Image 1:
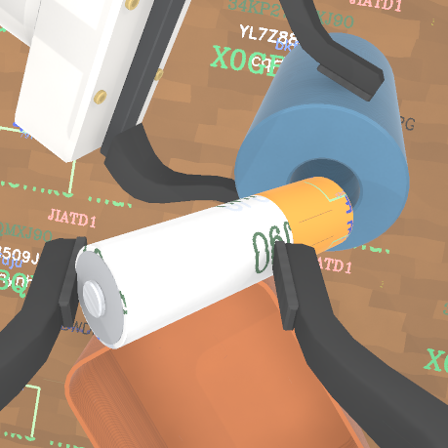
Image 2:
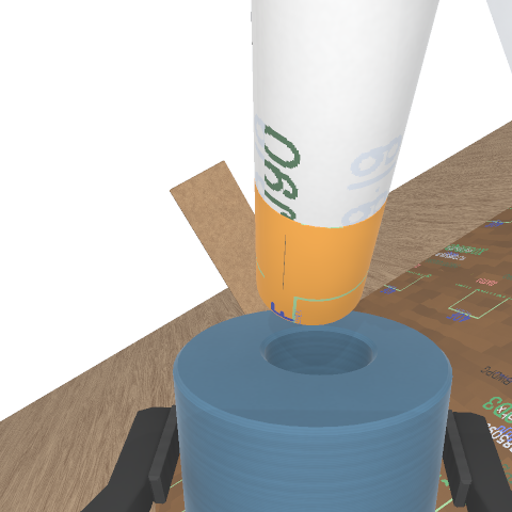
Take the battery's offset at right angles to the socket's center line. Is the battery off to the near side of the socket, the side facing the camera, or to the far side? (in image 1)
near
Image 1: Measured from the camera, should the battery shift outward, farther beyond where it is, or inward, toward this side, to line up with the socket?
Outward
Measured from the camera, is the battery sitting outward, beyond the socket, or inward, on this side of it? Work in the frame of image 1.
Inward
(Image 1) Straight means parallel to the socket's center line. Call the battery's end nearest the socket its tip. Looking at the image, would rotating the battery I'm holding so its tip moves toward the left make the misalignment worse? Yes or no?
No
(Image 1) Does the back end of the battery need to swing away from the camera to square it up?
Yes
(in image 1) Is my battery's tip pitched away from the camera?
Yes.
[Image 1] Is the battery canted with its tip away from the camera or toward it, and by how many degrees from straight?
Tip away from the camera, 12°
